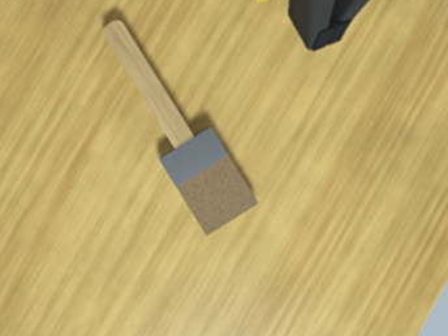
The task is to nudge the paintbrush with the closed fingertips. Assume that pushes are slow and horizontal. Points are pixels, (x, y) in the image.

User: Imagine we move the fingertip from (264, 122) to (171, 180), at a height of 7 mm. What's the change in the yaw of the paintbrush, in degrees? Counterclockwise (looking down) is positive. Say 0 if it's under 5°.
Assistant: -29
